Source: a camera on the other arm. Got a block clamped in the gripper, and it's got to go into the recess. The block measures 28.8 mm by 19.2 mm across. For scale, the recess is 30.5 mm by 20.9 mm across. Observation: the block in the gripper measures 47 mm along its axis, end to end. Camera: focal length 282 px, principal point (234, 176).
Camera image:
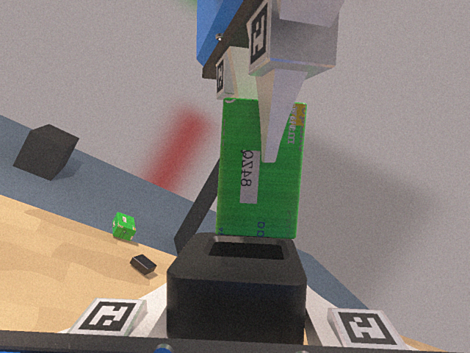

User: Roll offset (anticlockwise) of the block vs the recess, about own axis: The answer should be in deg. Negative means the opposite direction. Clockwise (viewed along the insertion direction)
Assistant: 6
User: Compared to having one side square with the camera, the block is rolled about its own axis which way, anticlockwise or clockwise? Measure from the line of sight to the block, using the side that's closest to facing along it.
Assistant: Anticlockwise
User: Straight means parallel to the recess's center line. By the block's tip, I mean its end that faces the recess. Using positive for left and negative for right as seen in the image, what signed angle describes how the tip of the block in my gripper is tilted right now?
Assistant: 2°
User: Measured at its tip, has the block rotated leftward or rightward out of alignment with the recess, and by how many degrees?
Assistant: Leftward, 2°
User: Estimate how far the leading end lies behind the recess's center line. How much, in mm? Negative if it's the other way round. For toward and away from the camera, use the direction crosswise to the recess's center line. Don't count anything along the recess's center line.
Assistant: -10.6
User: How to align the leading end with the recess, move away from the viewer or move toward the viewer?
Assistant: Away
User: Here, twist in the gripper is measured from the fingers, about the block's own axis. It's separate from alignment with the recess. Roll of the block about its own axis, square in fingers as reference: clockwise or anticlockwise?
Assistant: Clockwise
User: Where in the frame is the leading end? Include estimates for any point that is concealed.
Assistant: (253, 230)
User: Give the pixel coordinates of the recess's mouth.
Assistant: (246, 246)
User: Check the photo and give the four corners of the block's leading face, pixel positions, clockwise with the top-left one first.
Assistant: (218, 222), (285, 225), (295, 239), (216, 234)
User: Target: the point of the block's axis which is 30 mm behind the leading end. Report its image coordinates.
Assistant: (259, 151)
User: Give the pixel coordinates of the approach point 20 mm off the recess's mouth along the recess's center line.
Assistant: (248, 200)
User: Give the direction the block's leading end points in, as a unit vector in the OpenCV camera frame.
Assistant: [-0.06, 0.99, 0.08]
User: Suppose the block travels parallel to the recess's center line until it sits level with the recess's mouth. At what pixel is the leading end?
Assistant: (252, 256)
